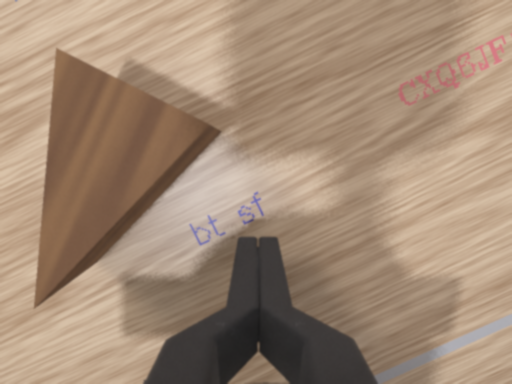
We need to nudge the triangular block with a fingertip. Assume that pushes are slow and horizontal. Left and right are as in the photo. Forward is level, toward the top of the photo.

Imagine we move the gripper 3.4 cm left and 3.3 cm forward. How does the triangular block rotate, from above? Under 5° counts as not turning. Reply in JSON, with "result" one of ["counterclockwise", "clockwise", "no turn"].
{"result": "counterclockwise"}
